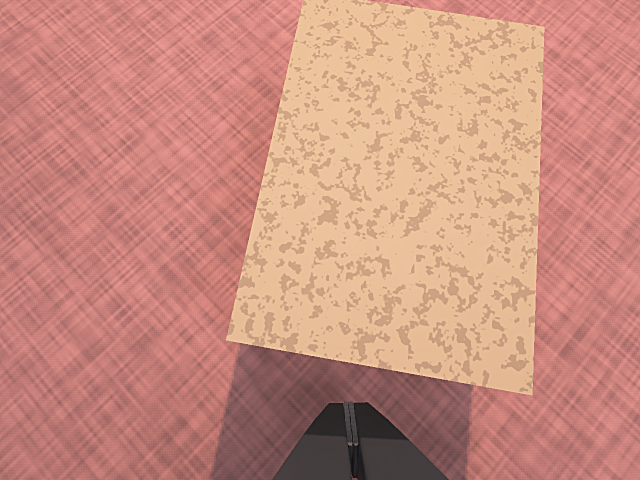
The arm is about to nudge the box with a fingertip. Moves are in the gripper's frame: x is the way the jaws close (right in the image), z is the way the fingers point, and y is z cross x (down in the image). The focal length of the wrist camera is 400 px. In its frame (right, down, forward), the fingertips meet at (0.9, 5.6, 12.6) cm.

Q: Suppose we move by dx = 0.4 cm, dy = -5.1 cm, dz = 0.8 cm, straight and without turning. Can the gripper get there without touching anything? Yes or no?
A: No
